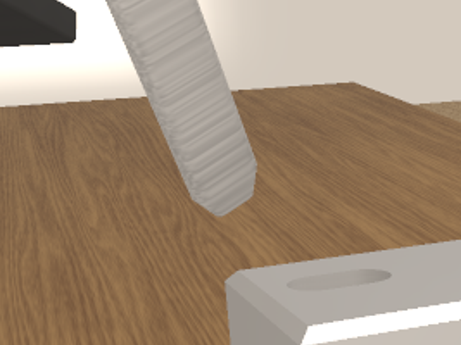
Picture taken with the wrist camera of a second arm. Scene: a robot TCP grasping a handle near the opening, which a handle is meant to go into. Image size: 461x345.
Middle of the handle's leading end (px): (233, 203)
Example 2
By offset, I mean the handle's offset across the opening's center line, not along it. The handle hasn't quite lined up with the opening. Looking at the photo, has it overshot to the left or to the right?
It has overshot to the left.
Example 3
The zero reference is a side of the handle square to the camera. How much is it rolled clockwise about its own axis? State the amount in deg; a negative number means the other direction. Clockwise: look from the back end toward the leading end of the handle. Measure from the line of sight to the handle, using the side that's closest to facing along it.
-20.6
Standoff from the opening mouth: 12.4 mm
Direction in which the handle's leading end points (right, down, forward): [0.22, 0.70, 0.68]
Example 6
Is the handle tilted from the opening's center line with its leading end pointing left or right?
Right
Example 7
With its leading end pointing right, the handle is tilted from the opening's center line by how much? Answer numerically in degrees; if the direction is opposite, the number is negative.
12.0
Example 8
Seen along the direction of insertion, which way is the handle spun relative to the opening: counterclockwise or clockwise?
It's spun counterclockwise.
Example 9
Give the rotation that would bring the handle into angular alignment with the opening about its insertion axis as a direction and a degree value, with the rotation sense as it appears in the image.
clockwise 13.8 deg
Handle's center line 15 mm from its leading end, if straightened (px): (223, 88)
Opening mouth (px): (339, 279)
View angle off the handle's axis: 54.6°
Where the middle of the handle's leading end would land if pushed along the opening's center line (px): (241, 293)
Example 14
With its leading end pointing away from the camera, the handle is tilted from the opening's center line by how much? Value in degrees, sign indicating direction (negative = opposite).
28.4
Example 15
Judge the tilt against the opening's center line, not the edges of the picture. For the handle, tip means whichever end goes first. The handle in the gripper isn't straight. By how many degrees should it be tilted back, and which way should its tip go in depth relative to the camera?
28.4°, tip toward the camera
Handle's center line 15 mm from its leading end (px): (196, 110)
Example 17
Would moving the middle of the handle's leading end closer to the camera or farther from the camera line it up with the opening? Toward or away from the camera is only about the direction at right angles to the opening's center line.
Farther
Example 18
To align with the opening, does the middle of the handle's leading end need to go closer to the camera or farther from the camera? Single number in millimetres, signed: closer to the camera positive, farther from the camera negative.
-3.6
